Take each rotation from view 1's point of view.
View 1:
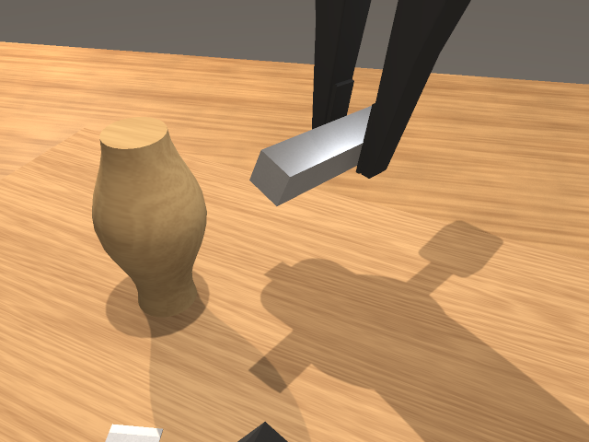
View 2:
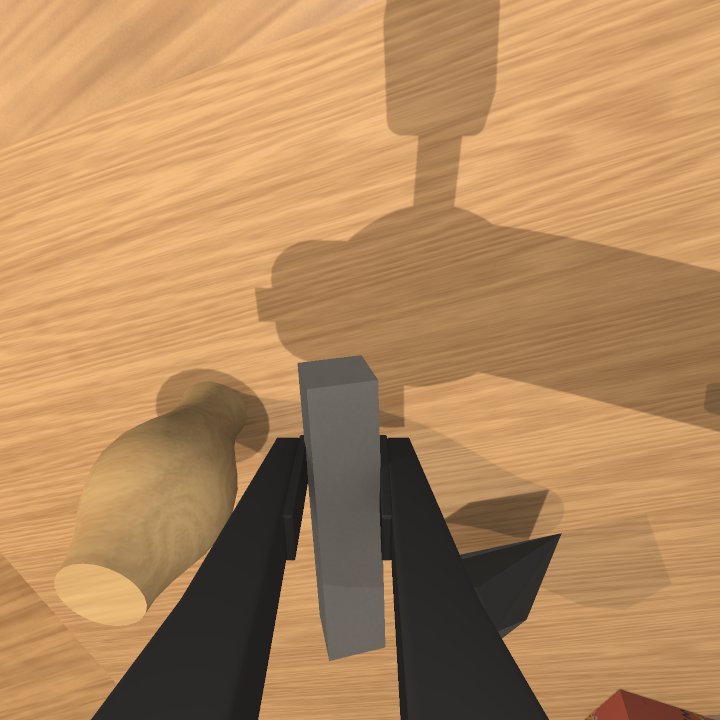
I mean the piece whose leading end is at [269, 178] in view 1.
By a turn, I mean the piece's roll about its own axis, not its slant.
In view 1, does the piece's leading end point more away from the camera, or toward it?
toward

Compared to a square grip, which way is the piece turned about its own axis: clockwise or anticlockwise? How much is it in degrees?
13.8 degrees clockwise

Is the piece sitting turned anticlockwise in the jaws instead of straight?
no
